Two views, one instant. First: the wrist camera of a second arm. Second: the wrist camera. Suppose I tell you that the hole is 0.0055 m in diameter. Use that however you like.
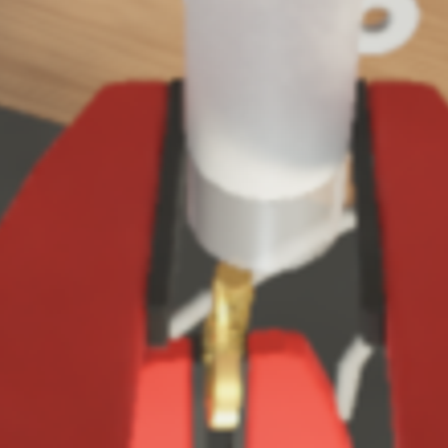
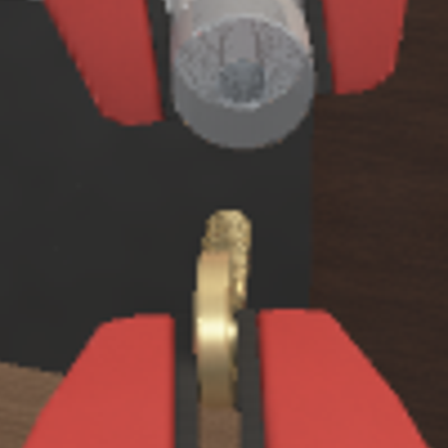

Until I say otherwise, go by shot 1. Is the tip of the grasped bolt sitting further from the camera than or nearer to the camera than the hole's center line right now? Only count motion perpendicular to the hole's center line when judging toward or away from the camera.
Further
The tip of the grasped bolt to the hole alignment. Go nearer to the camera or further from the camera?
Nearer
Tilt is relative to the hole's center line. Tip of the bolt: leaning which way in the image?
Right
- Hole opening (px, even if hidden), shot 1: [264, 208]
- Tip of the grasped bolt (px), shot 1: [234, 274]
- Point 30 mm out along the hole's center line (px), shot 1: [258, 350]
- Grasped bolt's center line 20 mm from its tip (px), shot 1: [222, 358]
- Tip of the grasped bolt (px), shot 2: [228, 228]
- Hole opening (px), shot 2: [243, 84]
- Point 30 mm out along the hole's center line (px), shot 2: [251, 191]
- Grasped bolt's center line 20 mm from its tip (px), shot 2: [218, 318]
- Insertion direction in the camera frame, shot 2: [-0.02, -0.46, 0.89]
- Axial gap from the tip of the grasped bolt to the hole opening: 23.6 mm
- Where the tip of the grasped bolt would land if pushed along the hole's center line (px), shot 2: [224, 142]
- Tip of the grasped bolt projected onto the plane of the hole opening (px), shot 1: [237, 158]
